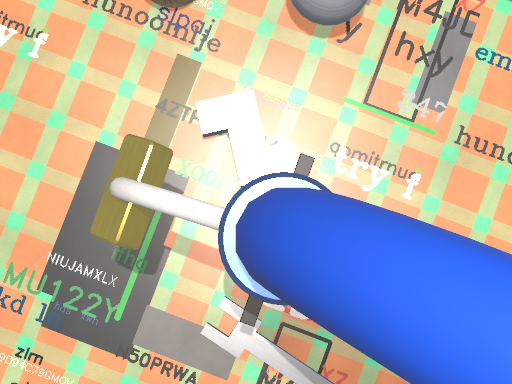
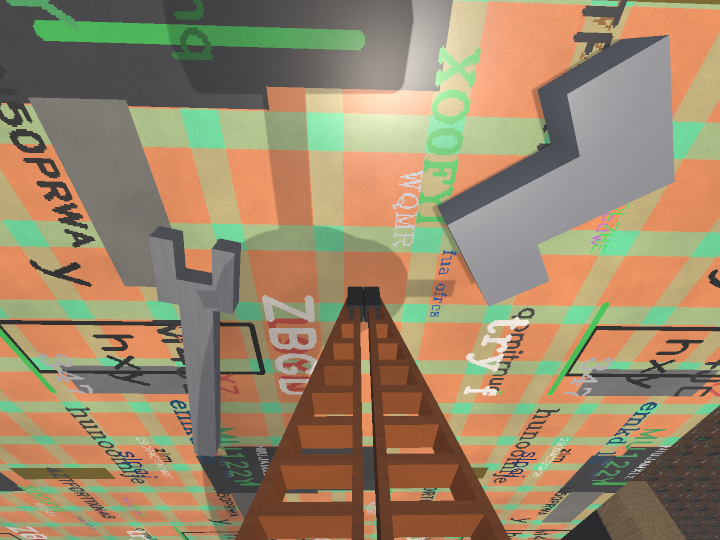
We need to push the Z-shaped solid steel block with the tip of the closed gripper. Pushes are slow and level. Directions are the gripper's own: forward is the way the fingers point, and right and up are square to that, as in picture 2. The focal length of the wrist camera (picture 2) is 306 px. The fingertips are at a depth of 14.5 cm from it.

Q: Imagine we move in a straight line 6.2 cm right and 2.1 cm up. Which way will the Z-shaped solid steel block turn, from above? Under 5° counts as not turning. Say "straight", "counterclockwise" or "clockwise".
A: counterclockwise
